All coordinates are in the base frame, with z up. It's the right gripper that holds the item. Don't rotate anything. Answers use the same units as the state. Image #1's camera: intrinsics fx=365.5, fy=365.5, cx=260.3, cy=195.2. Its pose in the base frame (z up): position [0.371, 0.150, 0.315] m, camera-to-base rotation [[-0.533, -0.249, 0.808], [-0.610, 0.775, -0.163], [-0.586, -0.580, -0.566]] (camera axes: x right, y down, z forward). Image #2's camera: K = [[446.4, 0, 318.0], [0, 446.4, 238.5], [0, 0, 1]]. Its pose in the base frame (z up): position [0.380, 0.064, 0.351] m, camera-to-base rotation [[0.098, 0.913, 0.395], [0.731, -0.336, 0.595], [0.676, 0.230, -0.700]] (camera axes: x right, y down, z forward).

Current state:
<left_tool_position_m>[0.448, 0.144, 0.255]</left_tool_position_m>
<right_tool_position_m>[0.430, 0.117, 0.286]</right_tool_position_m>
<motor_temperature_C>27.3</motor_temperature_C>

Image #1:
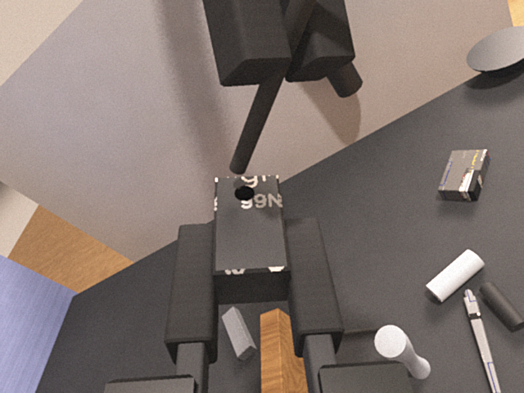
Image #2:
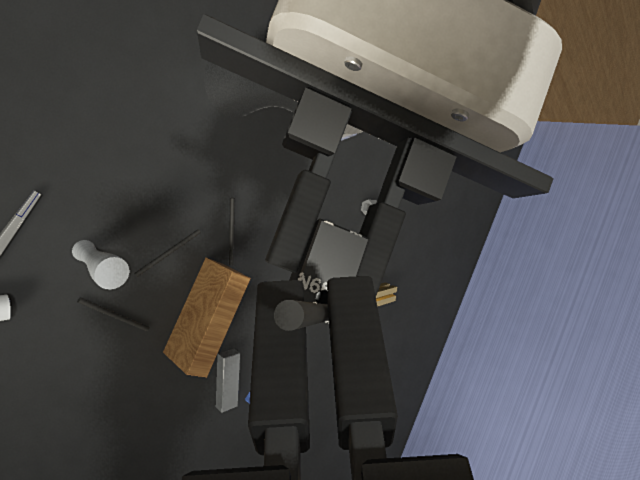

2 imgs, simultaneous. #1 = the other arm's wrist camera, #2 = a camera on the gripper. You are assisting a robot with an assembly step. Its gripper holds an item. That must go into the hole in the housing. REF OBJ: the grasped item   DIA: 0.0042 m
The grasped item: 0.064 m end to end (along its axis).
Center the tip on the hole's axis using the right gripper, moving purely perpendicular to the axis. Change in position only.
[-0.003, 0.001, -0.001]

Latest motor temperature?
27.3 C
